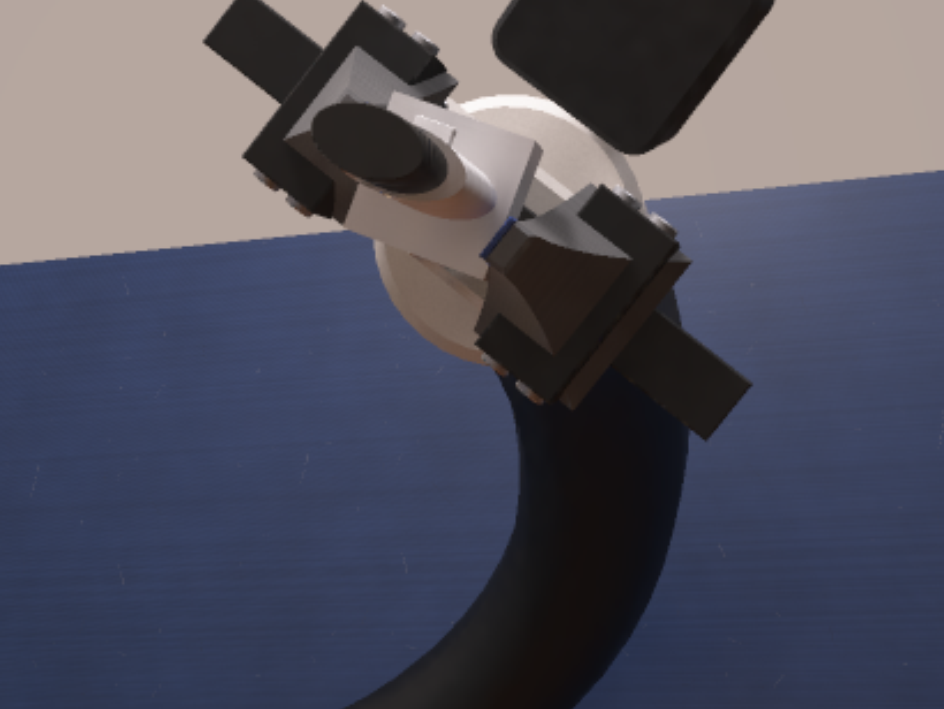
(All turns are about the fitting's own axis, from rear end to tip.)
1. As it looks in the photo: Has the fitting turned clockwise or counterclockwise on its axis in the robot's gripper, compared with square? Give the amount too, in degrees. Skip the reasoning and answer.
17.9° counterclockwise
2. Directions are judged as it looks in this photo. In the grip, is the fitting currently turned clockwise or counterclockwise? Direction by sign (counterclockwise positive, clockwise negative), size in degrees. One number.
+17.9
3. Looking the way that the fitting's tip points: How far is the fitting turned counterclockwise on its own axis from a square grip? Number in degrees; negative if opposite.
-17.9
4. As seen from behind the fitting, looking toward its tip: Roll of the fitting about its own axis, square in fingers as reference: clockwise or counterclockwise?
clockwise
